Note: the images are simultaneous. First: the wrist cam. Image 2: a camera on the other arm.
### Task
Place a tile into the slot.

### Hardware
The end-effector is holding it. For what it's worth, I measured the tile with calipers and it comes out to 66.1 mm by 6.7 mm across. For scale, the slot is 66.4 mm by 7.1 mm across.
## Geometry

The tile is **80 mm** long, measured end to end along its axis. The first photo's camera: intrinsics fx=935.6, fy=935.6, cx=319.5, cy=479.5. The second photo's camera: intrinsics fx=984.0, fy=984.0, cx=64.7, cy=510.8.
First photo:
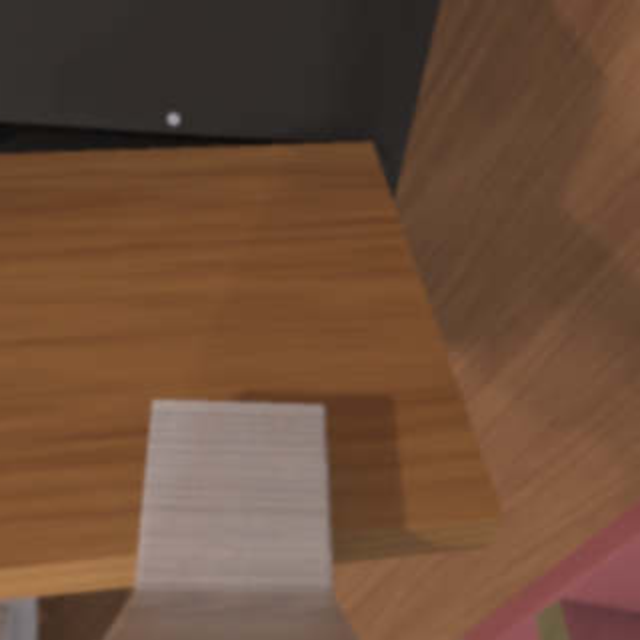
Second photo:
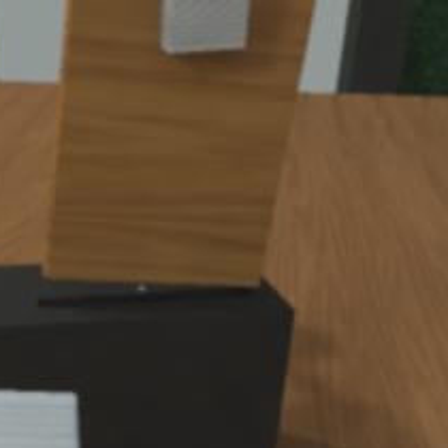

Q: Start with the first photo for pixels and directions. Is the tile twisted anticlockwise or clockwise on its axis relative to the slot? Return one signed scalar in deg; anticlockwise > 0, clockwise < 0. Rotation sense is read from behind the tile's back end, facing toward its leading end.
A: 2
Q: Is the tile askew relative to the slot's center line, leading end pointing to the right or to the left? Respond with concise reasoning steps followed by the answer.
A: Leading end at (182, 165)
50 mm back along its center line: (213, 379)
If it were straight, that would be at (177, 389)
The difference has a component of 35.3 px to the right
At about 7.19 px/mm, that's 35.3 / 7.19 = 4.9 mm
Its back end leans asin(4.9 / 50) = 6° that way, so its leading end points to the left
Answer: Left
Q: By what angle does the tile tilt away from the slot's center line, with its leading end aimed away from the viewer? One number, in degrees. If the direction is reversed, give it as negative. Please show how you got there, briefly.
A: Leading end at (182, 165)
50 mm back along its center line: (213, 379)
If it were straight, that would be at (177, 389)
The difference has a component of 9.1 px toward the viewer
At about 4.66 px/mm, that's 9.1 / 4.66 = 2.0 mm
Its back end leans asin(2.0 / 50) = 2° that way, so its leading end points away from the viewer
Answer: 2
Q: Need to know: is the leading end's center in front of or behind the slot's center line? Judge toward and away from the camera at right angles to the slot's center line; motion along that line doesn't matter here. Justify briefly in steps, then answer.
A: The first photo: leading end at (182, 165), slot at (173, 151)
The second photo: leading end at (151, 279), slot at (147, 297)
Let g be the gap along the axis, d the offset away from the first photo's camera, and s the offset to the right in the first photo
s ≈ 1.5 mm
In the first photo it looks 2.1 mm out along the axis: 0.59 g + 0.81 d - 0.01 s = 2.1
In the second photo it looks 5.2 mm out along the axis: 0.94 g - 0.34 d + 0.08 s = 5.2
Solving: g = 5.0 mm, d = -1.0 mm
Answer: In front
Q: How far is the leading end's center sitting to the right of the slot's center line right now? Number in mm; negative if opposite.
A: 1.5
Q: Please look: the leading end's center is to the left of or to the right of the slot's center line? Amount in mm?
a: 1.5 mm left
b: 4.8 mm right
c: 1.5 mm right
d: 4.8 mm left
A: c
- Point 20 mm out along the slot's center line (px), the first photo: (171, 228)
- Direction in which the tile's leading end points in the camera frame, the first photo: [-0.17, -0.80, 0.58]
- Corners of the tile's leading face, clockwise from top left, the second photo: (42, 272), (250, 280), (258, 287), (46, 279)
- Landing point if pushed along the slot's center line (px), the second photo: (151, 295)
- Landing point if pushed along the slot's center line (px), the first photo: (182, 146)
